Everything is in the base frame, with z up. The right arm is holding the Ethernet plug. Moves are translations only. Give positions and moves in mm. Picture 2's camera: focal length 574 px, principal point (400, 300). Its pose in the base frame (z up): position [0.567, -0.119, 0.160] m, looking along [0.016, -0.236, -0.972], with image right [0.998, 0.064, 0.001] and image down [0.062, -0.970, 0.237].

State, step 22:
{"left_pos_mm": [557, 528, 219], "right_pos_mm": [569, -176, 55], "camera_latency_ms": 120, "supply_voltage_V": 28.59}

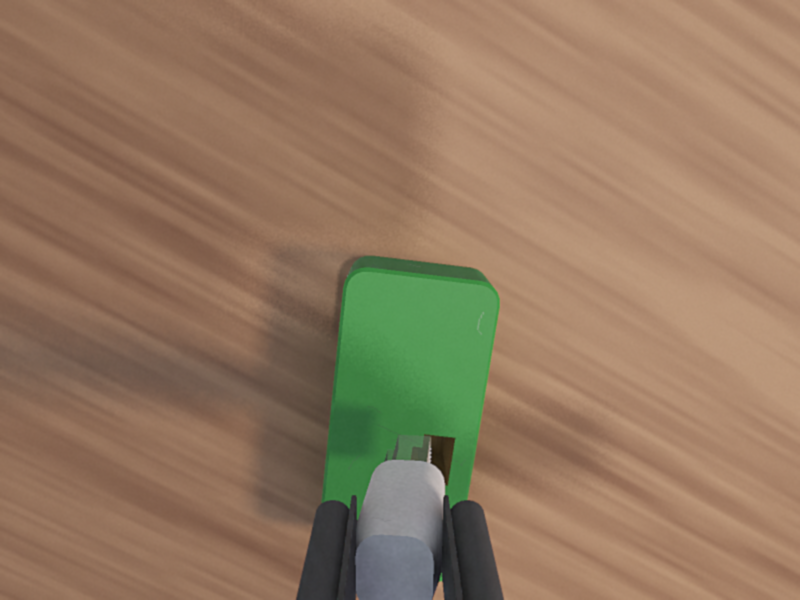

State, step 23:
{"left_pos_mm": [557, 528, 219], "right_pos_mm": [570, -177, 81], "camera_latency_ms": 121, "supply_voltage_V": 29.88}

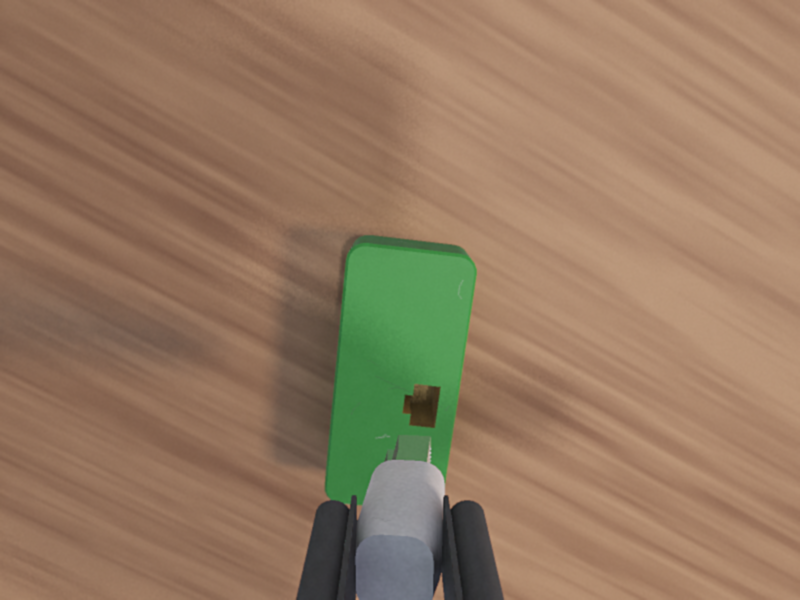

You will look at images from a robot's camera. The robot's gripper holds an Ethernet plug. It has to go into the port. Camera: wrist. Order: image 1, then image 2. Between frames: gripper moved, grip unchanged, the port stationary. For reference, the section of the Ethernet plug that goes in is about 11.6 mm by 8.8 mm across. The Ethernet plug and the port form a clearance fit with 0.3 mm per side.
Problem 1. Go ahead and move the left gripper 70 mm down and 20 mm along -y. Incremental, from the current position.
[0, -20, -70]

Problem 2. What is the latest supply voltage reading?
29.88 V

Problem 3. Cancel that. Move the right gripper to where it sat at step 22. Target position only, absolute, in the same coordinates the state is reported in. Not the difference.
[569, -176, 55]
